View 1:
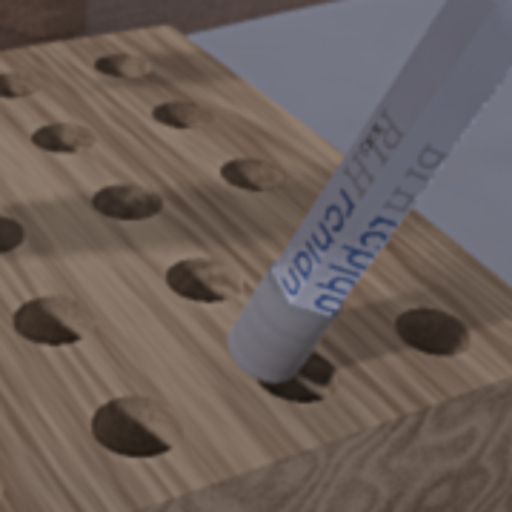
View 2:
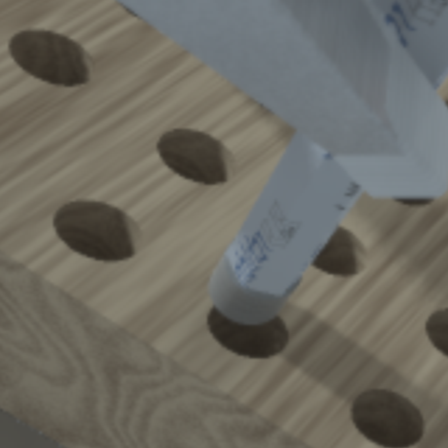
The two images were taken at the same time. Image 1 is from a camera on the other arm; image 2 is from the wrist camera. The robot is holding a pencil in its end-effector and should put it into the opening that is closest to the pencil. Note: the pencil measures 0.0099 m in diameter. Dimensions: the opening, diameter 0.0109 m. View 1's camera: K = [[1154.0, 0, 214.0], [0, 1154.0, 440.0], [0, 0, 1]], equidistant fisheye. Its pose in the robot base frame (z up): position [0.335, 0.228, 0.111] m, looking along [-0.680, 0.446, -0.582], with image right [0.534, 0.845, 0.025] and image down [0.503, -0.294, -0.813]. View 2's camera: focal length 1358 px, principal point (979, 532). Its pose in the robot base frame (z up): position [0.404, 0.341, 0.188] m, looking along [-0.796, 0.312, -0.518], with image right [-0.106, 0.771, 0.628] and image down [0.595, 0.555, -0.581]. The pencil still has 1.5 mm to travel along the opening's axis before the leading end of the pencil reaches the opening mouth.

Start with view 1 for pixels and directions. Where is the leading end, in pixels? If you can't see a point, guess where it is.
(260, 355)
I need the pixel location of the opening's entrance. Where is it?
(297, 374)
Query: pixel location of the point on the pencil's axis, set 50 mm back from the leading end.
(467, 54)
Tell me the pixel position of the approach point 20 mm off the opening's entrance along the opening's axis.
(321, 240)
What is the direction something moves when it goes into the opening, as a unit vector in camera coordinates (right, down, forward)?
[-0.10, 0.74, 0.67]
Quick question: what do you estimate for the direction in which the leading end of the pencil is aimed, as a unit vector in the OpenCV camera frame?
[-0.38, 0.54, 0.75]
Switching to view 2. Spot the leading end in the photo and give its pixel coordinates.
(245, 294)
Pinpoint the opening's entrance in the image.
(248, 328)
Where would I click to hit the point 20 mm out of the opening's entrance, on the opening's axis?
(288, 242)
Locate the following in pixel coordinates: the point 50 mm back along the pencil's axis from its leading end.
(329, 165)
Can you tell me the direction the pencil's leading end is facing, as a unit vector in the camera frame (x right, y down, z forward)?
[-0.62, 0.17, 0.77]
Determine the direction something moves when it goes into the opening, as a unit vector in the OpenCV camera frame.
[-0.61, 0.50, 0.62]
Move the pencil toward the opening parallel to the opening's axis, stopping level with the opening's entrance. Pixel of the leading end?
(242, 300)
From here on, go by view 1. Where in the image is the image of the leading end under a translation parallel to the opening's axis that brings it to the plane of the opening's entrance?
(259, 364)
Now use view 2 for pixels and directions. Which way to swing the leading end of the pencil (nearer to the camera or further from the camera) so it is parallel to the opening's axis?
Nearer
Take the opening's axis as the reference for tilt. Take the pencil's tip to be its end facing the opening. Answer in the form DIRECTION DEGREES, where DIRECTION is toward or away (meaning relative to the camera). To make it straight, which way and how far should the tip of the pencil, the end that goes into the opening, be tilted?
toward 20.2
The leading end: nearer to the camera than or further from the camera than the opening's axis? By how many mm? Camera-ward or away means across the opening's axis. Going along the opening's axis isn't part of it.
Further, 4.5 mm
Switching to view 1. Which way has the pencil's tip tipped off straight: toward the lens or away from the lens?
Away from the lens, by 9.3°.
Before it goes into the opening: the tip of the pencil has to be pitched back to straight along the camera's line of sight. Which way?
Toward the lens
